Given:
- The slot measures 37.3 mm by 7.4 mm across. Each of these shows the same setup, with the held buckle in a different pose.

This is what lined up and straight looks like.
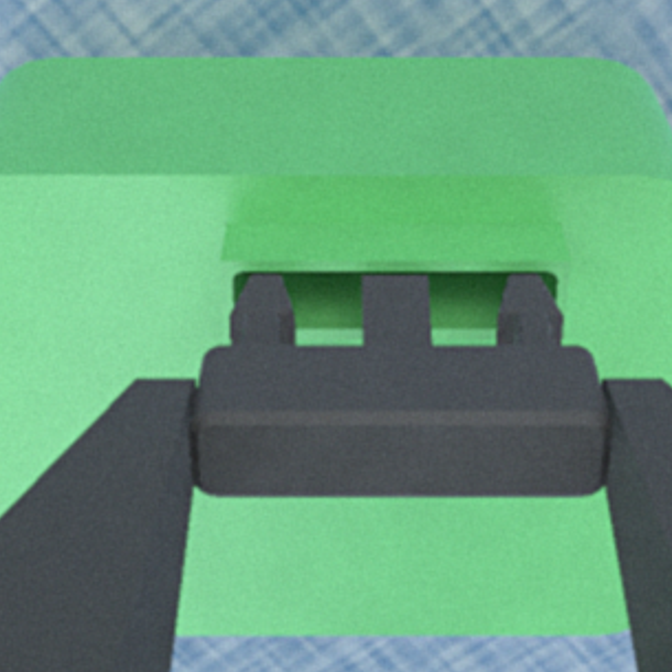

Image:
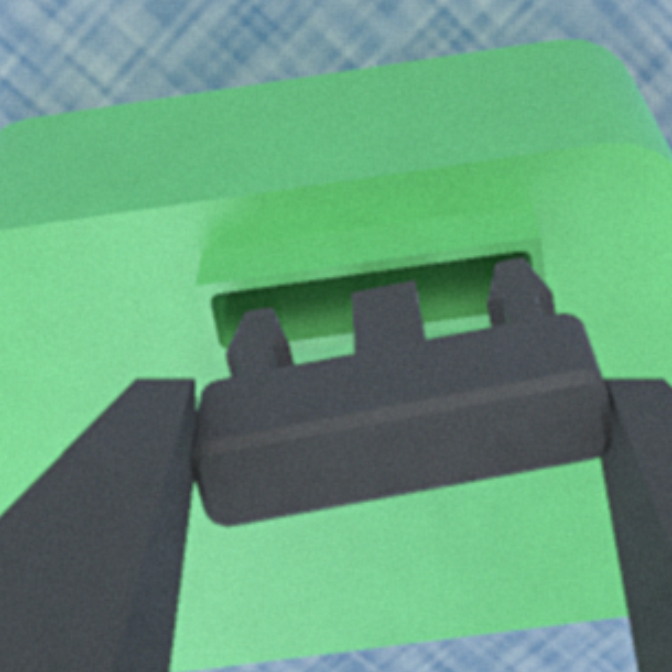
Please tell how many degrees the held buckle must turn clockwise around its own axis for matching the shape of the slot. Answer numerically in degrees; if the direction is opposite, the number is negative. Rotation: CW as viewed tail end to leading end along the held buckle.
3
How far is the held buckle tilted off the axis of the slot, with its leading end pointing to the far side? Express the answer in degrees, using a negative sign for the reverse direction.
2
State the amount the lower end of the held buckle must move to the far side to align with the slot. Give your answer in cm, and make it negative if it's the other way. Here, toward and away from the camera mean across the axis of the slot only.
-0.13
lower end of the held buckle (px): (388, 312)
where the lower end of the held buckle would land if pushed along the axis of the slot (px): (388, 310)
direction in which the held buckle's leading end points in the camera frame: [-0.02, -0.48, 0.88]
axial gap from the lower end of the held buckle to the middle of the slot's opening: 0.05 cm

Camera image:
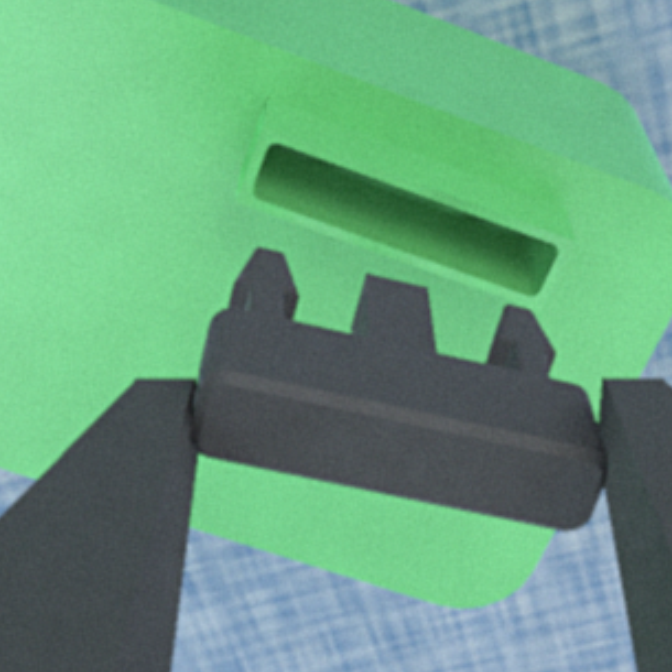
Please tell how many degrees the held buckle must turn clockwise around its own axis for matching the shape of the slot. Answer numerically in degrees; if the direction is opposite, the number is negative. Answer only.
7
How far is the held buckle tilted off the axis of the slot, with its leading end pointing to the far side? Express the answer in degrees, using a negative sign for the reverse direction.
0
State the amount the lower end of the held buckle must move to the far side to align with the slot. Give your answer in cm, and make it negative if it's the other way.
-0.56
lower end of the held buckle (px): (389, 304)
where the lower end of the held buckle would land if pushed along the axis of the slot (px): (387, 266)
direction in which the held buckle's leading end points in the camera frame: [-0.02, -0.52, 0.86]
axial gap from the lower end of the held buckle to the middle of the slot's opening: 1.06 cm

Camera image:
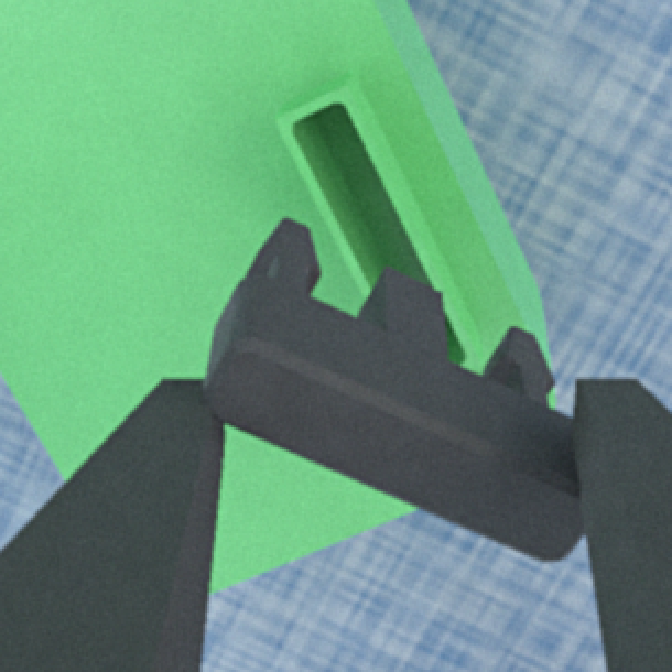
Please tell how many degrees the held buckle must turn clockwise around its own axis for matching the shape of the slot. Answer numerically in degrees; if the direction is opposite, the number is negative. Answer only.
36
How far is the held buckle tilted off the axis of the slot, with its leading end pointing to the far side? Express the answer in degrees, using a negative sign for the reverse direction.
-9
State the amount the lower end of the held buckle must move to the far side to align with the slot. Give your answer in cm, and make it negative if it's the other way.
-0.08
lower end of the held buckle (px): (399, 301)
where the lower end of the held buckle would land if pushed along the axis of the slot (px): (405, 256)
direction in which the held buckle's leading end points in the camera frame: [0.00, -0.53, 0.85]
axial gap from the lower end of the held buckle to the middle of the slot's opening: 1.84 cm

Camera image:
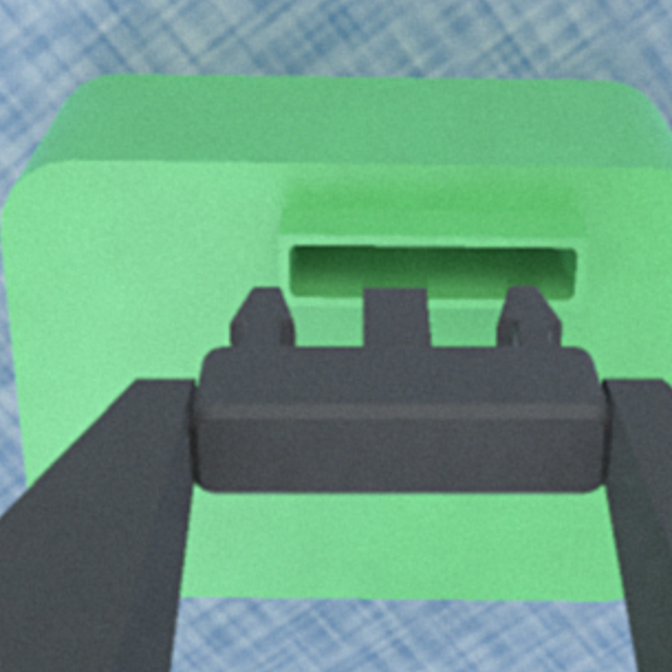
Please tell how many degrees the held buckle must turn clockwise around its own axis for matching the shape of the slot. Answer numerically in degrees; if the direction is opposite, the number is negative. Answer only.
1
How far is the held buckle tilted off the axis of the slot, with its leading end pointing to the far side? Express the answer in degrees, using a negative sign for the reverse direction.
0
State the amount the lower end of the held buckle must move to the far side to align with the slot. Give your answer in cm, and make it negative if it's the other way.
0.45
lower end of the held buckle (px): (394, 313)
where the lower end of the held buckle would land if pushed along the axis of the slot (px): (391, 243)
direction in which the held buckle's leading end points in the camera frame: [0.00, -0.48, 0.88]
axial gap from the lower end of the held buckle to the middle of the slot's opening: 2.24 cm
